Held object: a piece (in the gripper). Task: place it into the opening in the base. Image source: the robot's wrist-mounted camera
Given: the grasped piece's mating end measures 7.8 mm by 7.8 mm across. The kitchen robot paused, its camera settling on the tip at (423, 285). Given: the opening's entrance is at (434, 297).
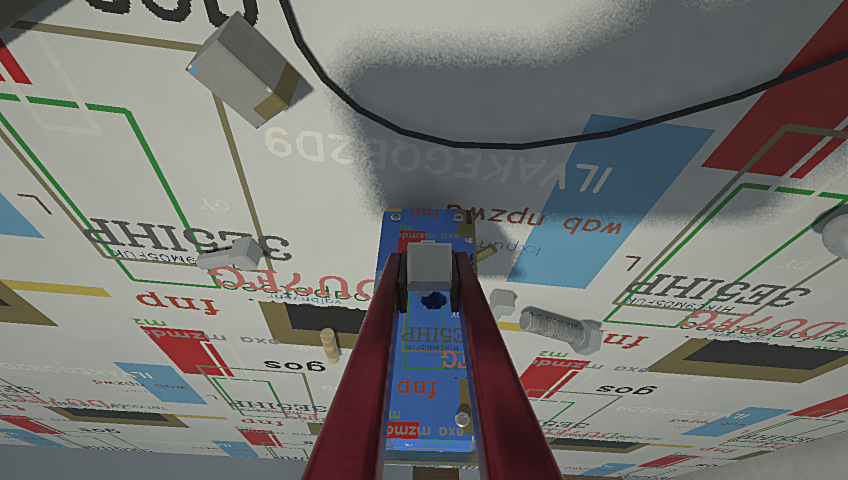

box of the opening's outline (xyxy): [421, 286, 446, 308]
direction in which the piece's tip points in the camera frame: [-0.07, 0.28, 0.96]
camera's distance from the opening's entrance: 14.7 cm
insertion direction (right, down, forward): [0.01, 0.61, 0.79]
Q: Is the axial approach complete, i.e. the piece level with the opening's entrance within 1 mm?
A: no
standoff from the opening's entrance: 0.0080 m
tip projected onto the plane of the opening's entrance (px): (423, 297)
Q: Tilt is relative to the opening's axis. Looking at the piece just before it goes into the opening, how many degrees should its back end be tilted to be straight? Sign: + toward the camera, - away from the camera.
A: -21°
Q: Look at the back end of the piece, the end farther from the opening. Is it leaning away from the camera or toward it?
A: Toward it
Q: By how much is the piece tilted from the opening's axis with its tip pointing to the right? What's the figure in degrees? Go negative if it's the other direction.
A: -4
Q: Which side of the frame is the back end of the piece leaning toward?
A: Right
